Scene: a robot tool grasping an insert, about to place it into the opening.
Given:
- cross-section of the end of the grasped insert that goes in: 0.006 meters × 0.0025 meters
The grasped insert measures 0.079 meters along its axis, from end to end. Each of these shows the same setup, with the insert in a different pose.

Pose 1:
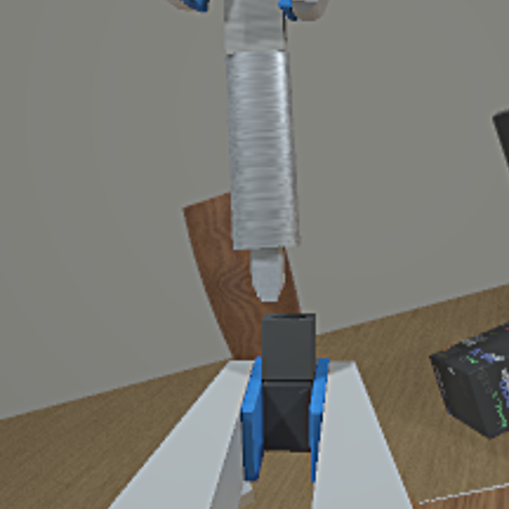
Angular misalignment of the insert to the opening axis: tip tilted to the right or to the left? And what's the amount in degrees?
right, 3°
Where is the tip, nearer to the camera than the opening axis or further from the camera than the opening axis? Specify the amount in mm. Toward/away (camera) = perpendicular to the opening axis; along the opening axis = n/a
nearer, 2.9 mm
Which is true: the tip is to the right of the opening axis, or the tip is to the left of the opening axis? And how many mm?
left, 3.6 mm
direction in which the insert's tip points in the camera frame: [0.07, 0.98, -0.18]
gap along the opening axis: 3.6 mm

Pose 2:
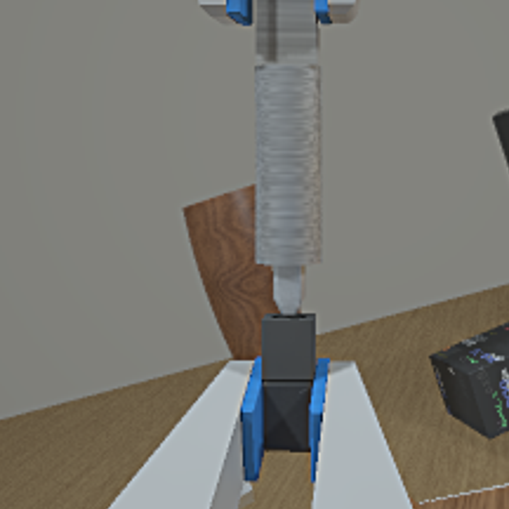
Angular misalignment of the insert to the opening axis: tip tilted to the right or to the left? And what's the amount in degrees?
0°
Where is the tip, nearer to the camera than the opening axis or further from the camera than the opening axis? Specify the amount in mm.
0.0 mm
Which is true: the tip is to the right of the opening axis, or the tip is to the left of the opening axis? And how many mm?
0.0 mm
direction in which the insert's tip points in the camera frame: [0.01, 1.00, -0.02]
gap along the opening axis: 0.5 mm

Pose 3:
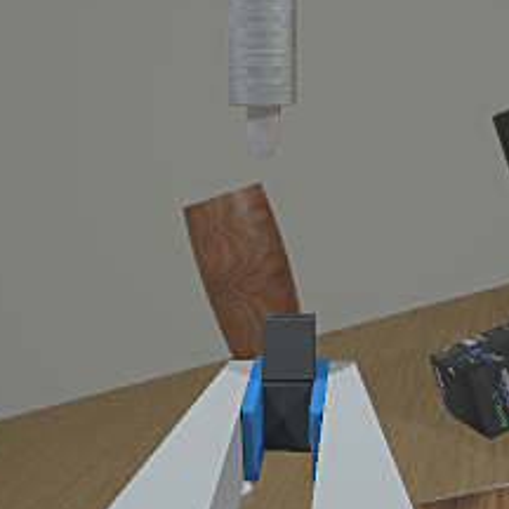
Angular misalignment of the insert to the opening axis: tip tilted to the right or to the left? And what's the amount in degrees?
0°
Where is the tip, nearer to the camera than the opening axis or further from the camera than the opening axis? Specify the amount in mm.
nearer, 4.5 mm
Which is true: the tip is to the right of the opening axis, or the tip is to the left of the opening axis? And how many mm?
left, 4.5 mm
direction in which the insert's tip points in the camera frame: [0.01, 1.00, -0.01]
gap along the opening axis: 29.4 mm

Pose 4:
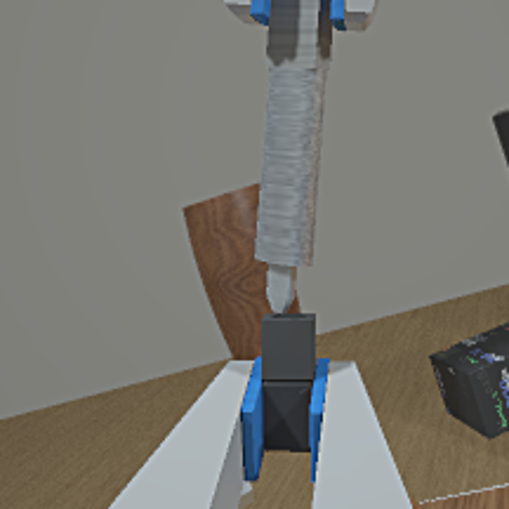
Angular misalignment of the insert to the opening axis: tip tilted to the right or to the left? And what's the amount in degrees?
left, 4°
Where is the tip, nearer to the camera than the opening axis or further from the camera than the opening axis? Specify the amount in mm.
further, 2.4 mm
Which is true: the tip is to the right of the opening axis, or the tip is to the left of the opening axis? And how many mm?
left, 1.8 mm
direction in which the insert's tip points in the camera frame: [-0.07, 1.00, -0.02]
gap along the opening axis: 0.3 mm
